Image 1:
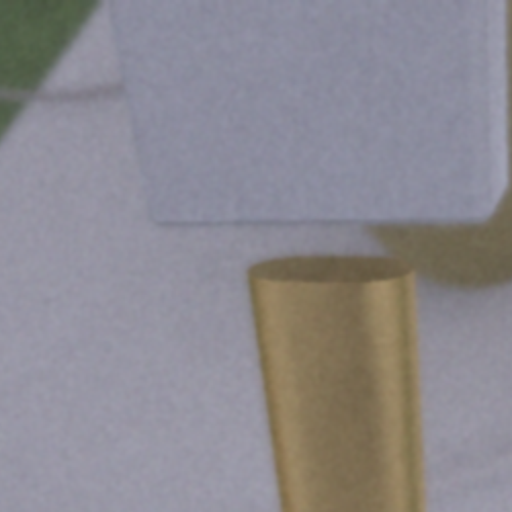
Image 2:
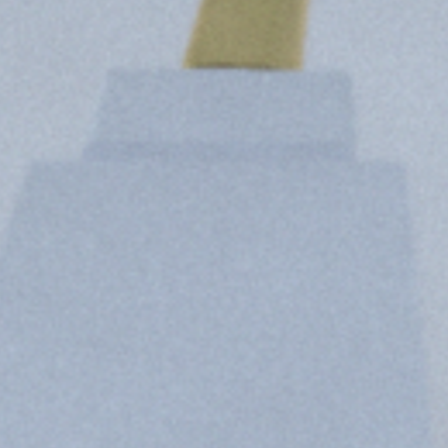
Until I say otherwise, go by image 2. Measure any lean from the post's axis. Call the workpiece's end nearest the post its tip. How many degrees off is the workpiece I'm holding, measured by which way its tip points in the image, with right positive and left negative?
-2°
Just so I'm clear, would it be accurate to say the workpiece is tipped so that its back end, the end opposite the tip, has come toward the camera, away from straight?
No
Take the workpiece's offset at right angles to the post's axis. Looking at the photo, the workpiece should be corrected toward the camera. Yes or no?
Yes
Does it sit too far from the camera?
Yes.
